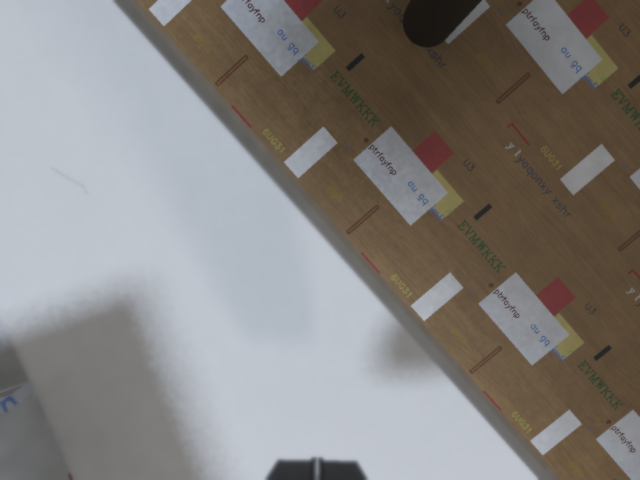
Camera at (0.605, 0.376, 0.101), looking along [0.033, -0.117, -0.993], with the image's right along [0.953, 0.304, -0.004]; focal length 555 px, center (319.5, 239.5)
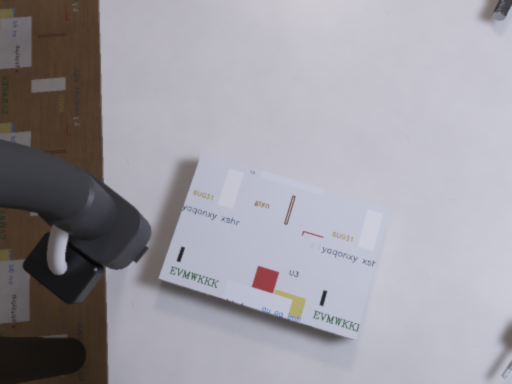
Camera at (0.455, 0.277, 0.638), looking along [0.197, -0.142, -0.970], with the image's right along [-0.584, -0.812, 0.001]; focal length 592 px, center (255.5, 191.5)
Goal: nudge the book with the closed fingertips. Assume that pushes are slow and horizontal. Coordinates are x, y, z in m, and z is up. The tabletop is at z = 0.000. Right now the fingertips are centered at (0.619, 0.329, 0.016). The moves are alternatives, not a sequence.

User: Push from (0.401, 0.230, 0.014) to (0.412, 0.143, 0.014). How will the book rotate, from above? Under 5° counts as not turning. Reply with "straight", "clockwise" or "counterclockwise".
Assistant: counterclockwise

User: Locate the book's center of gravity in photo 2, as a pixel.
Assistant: (275, 244)

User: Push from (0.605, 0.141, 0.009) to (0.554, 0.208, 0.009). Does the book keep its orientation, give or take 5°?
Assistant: No.

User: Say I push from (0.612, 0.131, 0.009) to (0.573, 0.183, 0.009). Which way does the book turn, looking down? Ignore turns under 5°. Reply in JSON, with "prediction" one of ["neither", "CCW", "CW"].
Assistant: {"prediction": "CCW"}

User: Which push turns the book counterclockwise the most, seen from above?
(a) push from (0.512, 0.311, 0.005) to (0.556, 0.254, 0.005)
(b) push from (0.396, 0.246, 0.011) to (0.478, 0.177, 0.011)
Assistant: (b)

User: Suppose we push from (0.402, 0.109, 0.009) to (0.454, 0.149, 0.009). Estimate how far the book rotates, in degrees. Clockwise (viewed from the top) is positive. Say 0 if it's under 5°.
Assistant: 0

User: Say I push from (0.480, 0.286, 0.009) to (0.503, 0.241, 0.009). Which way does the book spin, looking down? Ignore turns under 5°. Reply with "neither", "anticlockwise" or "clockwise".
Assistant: neither

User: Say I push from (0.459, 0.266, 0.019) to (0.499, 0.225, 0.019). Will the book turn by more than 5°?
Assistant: No

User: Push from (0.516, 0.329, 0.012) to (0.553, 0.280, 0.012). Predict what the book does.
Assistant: It slides, and turns clockwise by about 10° (seen from above).

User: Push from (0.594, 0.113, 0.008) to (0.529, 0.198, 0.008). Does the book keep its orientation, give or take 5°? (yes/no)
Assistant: yes
